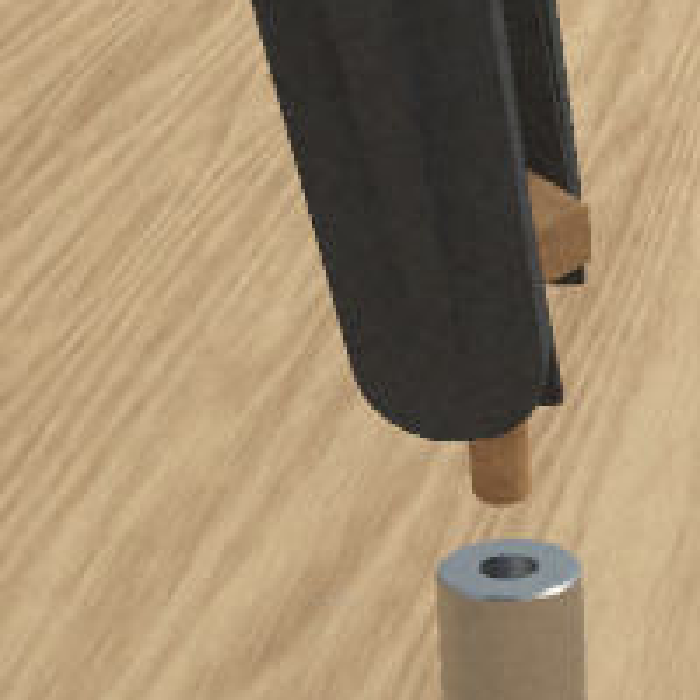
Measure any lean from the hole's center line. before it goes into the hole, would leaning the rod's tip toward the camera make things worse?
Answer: no
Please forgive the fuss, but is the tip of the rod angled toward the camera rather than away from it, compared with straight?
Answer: No
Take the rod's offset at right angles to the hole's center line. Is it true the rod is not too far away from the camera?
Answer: Yes
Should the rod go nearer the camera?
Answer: No
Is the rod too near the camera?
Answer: Yes
